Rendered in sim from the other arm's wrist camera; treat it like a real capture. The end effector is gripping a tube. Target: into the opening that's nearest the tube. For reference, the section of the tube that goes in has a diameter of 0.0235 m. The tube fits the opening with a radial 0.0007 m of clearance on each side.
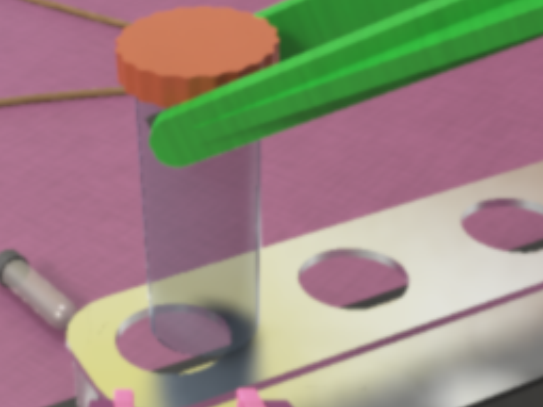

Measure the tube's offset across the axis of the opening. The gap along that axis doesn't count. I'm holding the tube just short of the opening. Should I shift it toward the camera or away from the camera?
I should shift it toward the camera.
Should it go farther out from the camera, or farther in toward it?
Farther in toward the camera, 3.5 mm.
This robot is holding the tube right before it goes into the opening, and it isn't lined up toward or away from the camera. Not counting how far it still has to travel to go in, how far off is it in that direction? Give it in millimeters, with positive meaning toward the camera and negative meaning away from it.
-3.5 mm
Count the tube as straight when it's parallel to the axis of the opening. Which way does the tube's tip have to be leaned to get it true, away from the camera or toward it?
Toward
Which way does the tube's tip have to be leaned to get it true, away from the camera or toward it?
Toward
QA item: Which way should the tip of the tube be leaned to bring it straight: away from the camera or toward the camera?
The tip should be leaned 3° toward the camera.
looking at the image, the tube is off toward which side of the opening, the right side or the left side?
the right side
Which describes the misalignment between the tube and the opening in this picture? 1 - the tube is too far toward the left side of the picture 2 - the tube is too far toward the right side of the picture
2
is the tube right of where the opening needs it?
yes
